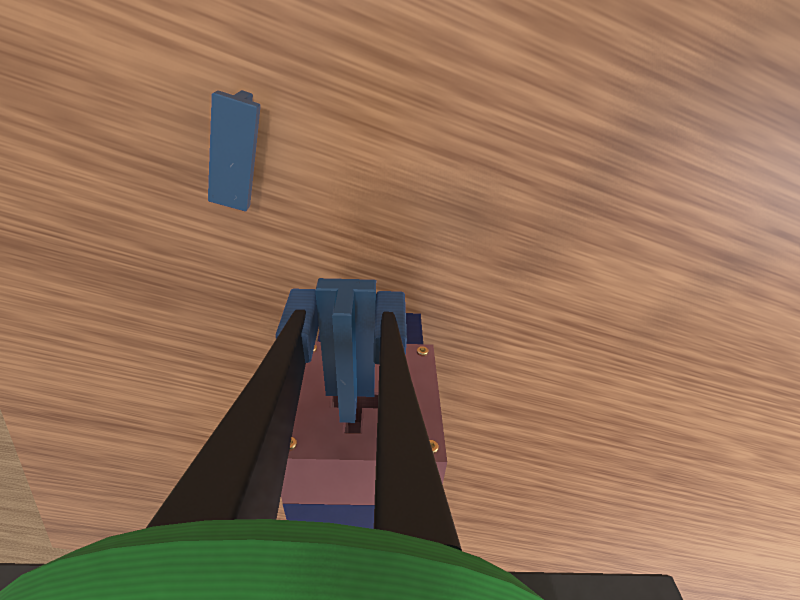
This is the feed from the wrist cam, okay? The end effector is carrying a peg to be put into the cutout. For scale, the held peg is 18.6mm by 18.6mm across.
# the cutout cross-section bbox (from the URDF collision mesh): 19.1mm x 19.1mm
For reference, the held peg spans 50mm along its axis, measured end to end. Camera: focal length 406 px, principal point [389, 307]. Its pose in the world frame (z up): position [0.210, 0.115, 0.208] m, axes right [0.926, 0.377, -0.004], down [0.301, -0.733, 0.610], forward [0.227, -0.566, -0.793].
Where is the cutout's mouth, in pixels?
[354, 411]
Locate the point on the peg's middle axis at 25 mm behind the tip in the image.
[347, 355]
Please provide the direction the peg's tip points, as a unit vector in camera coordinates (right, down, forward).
[-0.03, 0.79, 0.61]
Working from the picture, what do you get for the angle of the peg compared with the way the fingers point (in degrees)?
90.0 deg
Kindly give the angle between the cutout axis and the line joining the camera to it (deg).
38.0 deg
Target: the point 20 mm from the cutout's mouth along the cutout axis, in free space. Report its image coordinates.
[353, 377]
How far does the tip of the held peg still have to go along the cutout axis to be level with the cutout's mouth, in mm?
9 mm
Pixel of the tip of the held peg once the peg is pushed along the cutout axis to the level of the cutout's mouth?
[350, 417]
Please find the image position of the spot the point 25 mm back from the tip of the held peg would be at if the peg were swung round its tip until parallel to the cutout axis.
[347, 355]
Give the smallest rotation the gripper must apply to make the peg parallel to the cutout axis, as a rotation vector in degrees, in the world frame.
[0, 0, 0]
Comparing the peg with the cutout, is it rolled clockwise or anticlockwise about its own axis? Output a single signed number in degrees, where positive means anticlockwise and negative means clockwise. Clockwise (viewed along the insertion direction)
0.0
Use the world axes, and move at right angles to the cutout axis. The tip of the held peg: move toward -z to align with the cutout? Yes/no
yes
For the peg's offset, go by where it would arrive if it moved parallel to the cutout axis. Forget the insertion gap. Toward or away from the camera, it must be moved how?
Away from the camera
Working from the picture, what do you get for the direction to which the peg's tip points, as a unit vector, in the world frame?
[0.35, -0.94, 0.00]
